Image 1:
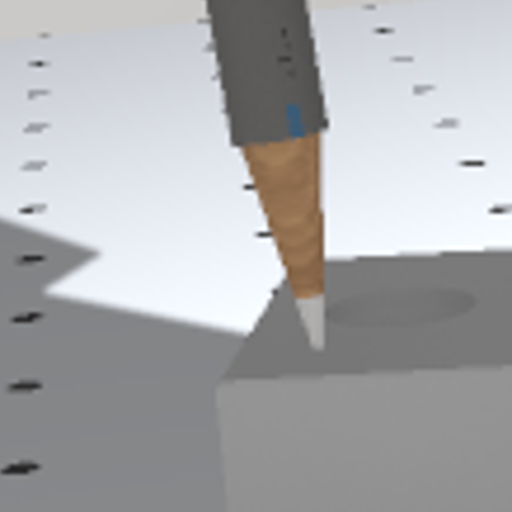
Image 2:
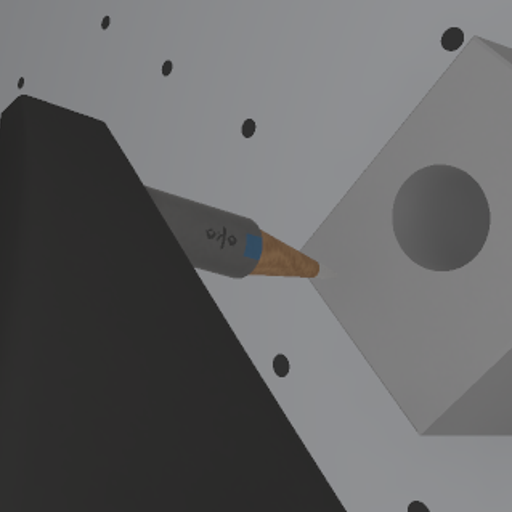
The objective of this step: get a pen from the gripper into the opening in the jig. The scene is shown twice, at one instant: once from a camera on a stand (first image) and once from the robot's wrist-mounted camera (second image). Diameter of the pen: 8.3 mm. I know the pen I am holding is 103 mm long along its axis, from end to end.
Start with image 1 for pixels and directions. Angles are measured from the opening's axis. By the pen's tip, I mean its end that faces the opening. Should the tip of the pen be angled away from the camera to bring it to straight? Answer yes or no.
yes
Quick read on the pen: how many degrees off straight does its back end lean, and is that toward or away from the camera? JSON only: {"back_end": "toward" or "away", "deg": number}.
{"back_end": "away", "deg": 5}
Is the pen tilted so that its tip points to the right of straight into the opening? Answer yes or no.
yes
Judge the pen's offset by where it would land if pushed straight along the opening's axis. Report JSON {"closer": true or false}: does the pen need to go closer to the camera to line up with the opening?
{"closer": false}
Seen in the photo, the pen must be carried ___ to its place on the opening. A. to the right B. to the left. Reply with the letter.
A
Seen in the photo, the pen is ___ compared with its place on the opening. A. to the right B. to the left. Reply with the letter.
B
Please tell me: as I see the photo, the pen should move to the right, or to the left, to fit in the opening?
To the right
